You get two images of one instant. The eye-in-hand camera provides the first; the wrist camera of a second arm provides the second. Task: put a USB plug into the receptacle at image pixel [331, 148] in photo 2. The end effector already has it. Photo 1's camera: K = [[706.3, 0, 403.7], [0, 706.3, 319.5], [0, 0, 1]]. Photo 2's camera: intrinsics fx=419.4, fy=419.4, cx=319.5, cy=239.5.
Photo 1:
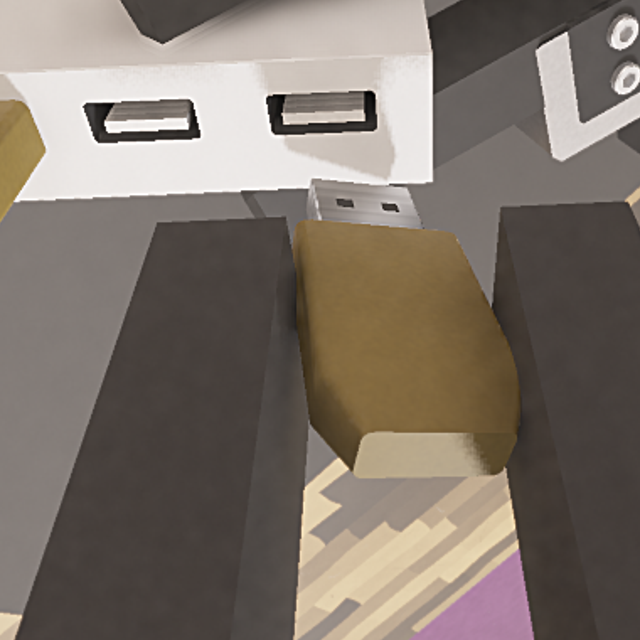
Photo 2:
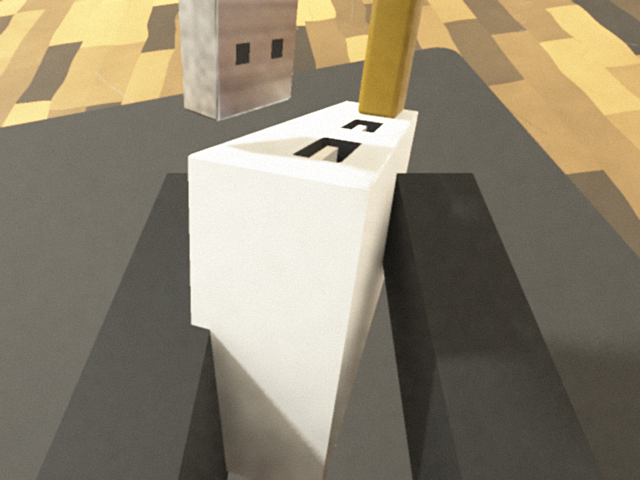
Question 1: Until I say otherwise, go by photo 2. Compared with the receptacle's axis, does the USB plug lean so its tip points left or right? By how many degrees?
0.5 degrees left
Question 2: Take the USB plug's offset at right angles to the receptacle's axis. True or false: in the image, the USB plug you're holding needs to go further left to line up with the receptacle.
False
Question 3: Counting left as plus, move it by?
-10.0 mm
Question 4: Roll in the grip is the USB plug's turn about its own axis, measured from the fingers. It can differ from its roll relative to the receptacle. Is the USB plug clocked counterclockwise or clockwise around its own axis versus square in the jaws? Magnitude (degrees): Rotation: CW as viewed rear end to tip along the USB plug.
14.4 degrees clockwise
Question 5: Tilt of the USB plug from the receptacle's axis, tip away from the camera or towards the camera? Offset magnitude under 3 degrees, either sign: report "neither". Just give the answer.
Away
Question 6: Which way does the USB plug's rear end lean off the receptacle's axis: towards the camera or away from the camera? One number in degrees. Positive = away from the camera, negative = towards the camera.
-10.2
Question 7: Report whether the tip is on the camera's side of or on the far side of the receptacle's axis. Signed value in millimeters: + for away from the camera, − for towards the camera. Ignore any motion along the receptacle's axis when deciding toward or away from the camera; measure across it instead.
-0.1
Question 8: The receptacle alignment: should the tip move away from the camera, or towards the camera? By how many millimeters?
0.1 mm away
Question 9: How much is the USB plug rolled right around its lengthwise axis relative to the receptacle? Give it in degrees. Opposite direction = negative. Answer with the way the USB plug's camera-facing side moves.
-14.7
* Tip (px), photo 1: [356, 198]
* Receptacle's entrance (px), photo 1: [322, 113]
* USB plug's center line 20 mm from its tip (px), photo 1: [386, 295]
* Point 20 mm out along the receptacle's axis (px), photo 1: [312, 210]
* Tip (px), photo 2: [241, 104]
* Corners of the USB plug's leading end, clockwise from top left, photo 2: [182, 109], [260, 89], [291, 99], [217, 122]
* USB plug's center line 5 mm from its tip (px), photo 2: [242, 53]
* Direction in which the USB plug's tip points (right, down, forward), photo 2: [-0.12, 0.82, 0.56]
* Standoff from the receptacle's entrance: 3.7 mm
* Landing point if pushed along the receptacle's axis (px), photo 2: [240, 139]
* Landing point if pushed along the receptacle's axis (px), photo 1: [357, 182]
